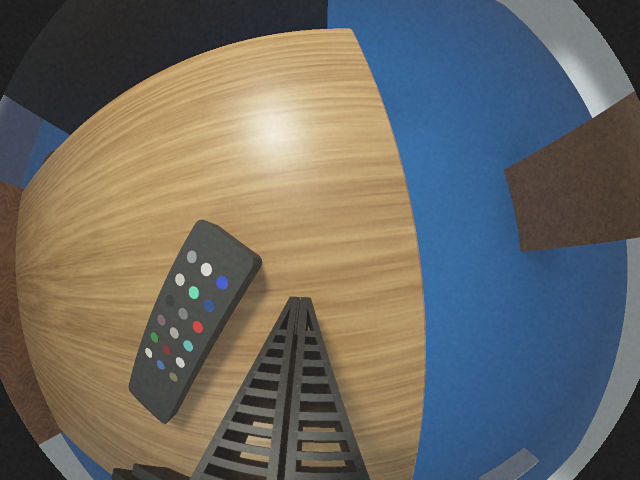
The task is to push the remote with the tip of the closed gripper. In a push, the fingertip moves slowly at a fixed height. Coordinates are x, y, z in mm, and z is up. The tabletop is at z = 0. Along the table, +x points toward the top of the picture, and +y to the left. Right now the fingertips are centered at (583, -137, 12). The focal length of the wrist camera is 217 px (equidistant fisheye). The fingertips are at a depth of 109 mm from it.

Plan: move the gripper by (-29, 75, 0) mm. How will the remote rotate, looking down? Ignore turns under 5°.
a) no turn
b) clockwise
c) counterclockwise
c
